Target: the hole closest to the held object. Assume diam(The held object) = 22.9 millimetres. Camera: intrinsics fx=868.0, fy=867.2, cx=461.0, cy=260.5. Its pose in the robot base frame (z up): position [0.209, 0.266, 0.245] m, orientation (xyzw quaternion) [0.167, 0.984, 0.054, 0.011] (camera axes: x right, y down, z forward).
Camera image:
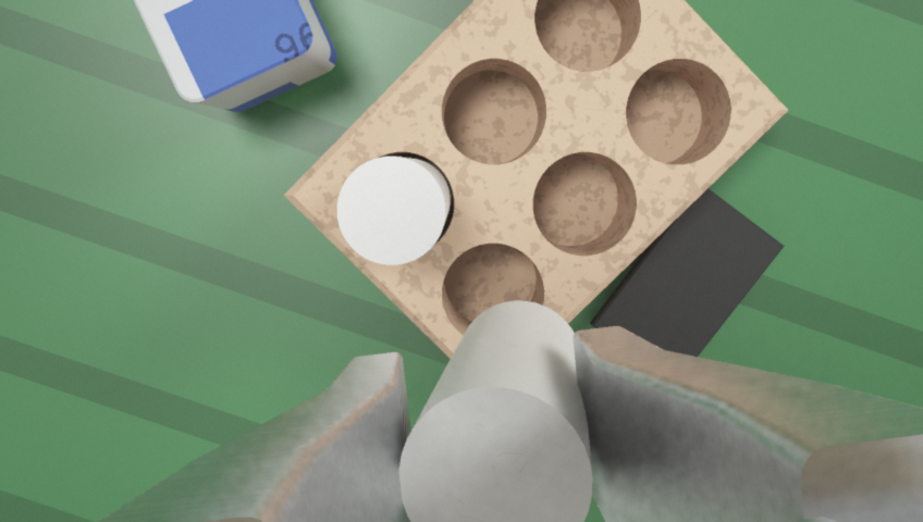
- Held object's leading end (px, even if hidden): (519, 360)
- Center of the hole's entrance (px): (493, 294)
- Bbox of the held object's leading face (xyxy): [465, 306, 575, 413]
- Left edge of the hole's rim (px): (441, 294)
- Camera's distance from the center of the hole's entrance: 21.8 cm
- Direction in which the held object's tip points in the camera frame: [0.12, -0.13, 0.99]
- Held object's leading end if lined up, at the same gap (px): (503, 340)
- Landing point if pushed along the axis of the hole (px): (505, 309)

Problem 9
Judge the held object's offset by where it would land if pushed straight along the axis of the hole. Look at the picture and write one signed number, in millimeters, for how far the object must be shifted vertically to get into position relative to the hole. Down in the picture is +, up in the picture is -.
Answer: -3.8 mm

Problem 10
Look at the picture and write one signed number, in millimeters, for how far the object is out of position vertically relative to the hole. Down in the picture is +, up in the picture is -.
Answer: +3.8 mm

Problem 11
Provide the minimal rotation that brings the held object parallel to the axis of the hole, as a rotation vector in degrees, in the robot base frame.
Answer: [-1, -6, 0]

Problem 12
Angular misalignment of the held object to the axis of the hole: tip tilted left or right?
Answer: Right

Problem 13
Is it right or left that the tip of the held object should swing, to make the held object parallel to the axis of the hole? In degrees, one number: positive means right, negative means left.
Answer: -6

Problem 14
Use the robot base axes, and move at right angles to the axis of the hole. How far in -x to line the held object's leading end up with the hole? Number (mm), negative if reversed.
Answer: -1.7

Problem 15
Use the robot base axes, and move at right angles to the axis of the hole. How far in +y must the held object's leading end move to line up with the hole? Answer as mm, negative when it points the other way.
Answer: -4.6

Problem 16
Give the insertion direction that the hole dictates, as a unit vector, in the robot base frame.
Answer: [0.00, 0.00, -1.00]

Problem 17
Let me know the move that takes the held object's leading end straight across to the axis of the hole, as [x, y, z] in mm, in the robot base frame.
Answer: [1.7, -4.6, 0.0]
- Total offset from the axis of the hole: 4.9 mm
